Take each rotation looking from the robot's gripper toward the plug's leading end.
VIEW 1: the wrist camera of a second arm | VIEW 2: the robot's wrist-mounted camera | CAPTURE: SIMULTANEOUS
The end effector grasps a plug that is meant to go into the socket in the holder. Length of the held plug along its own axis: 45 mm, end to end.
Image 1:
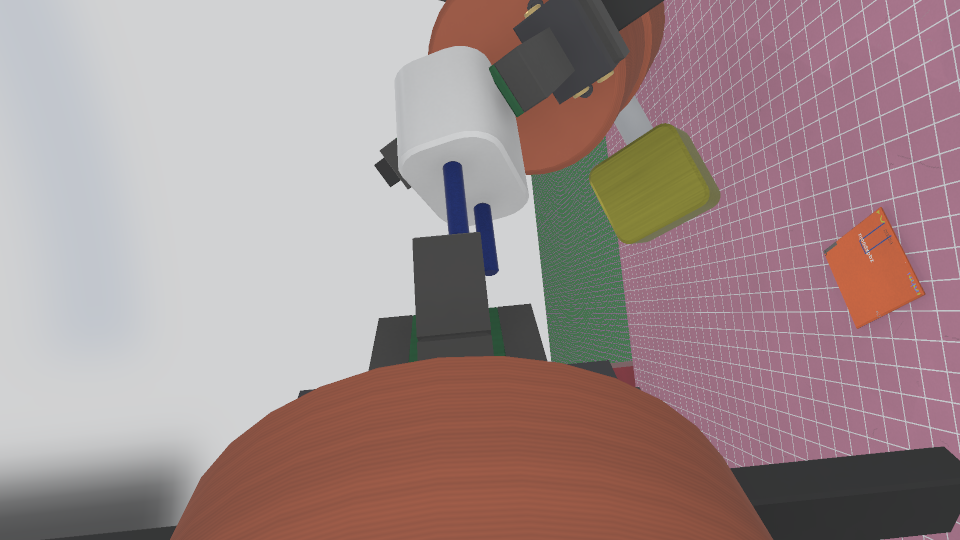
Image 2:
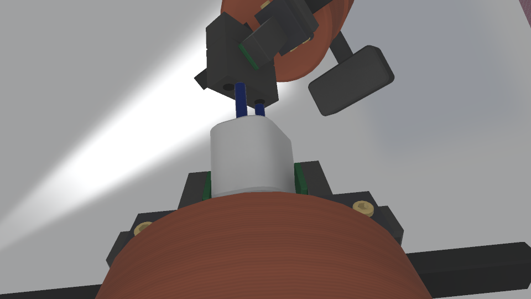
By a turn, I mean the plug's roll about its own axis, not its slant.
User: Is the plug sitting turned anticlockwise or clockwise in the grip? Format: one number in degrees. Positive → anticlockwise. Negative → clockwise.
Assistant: 21.4
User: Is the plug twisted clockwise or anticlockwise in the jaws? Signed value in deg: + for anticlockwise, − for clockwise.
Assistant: 21.4
